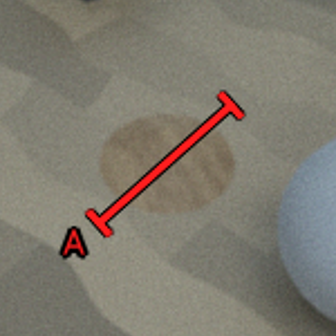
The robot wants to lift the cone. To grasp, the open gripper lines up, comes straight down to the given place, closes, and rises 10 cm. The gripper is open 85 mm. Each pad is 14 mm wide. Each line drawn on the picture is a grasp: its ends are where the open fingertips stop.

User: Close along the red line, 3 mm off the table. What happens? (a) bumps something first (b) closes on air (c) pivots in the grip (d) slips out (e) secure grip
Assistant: d
